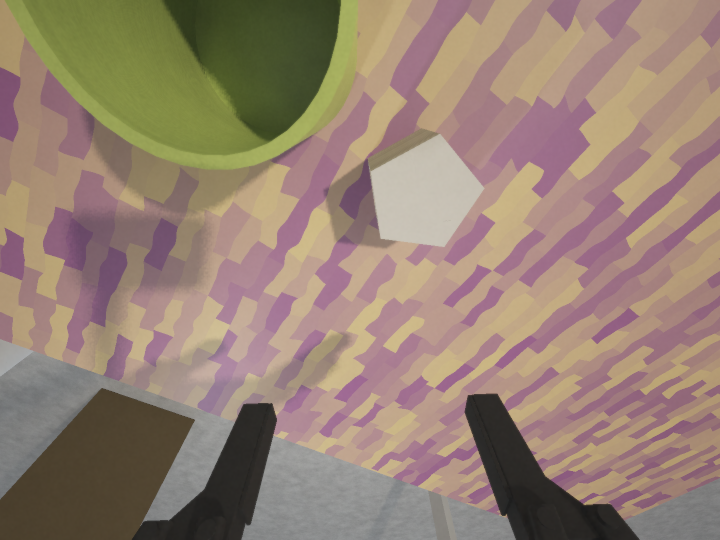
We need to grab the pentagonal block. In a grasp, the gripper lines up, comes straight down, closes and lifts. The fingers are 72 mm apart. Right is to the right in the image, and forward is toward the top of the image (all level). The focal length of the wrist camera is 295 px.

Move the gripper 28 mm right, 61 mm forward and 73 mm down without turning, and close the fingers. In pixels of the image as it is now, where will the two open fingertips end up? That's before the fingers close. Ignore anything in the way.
(349, 198) and (494, 191)

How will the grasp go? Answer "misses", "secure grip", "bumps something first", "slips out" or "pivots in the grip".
secure grip

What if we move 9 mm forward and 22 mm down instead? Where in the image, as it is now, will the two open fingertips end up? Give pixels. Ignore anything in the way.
(284, 351) and (452, 343)

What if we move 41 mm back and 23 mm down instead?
(297, 422) and (436, 416)

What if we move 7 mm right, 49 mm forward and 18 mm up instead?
(256, 349) and (551, 336)

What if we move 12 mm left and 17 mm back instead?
(250, 438) and (427, 431)

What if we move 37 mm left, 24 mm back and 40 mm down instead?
(230, 374) and (364, 368)

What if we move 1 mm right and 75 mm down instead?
(307, 299) and (426, 293)

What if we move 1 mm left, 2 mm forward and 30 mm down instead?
(287, 350) and (442, 343)

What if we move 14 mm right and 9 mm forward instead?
(309, 395) and (507, 387)
